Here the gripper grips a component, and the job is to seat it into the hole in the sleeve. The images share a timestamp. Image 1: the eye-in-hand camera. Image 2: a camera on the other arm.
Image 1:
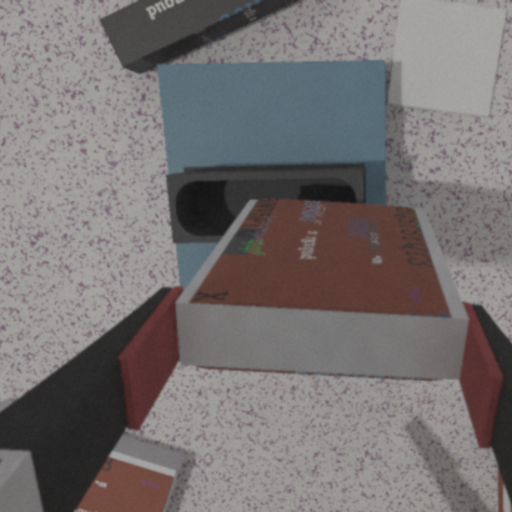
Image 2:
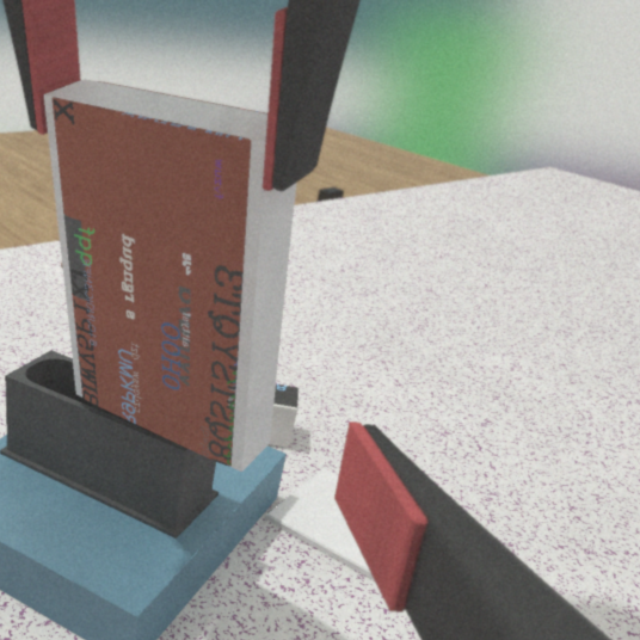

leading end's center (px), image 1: [335, 225]
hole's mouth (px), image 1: [266, 207]
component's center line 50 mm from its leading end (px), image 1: [329, 270]
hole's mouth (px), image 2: [111, 395]
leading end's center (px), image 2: [167, 416]
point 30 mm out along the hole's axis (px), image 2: [116, 317]
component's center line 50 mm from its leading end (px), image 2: [165, 280]
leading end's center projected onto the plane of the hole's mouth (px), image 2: [165, 430]
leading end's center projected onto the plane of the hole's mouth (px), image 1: [335, 223]

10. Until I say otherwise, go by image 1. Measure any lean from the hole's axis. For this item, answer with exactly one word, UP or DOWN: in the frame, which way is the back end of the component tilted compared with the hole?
DOWN

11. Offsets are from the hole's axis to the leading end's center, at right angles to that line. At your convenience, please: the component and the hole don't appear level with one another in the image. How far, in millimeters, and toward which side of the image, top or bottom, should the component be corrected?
Toward the top, 6 mm

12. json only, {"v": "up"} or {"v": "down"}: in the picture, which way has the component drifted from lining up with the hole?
{"v": "down"}

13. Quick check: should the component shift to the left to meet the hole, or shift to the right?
It should shift to the left.

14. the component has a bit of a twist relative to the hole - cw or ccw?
cw

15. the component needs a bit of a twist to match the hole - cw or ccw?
ccw

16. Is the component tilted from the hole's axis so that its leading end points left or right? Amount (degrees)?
right, 1 deg
